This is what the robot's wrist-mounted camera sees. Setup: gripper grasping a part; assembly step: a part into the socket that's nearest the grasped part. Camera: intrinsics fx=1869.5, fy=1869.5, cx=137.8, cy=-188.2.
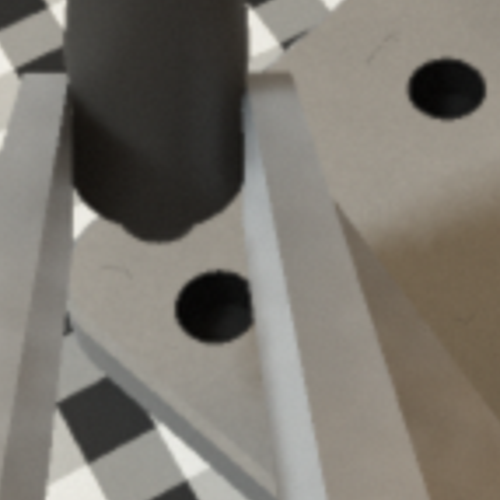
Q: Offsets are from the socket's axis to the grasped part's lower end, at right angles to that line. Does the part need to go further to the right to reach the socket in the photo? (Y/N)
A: Y

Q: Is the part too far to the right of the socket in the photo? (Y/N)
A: N

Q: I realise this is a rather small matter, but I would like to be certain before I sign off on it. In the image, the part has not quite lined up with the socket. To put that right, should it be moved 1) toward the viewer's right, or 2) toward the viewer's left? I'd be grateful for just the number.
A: 1

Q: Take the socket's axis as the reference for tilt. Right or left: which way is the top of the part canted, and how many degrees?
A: Right, 8 degrees

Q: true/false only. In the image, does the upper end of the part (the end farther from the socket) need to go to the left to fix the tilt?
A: true

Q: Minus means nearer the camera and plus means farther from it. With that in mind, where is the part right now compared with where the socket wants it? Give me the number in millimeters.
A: -5 mm

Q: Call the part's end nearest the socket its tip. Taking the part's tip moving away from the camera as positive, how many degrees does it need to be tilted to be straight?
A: 6°

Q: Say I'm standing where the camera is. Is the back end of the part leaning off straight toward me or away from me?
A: Away

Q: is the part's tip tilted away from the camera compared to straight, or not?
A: no
